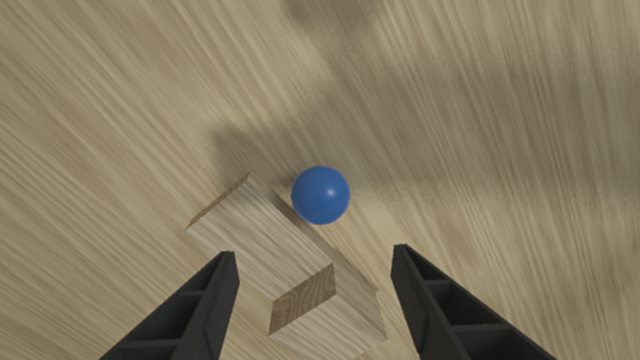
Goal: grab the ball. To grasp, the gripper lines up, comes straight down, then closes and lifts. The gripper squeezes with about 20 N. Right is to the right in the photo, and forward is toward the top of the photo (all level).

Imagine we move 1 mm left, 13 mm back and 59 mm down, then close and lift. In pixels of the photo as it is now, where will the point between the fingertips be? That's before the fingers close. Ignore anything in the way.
[310, 208]

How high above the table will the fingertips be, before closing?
19 mm

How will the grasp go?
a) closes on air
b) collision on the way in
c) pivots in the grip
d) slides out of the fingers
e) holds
e

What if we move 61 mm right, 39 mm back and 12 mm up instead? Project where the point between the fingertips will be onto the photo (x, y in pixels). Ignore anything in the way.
[469, 355]

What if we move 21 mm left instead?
[259, 265]

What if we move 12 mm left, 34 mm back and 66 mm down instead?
[293, 233]
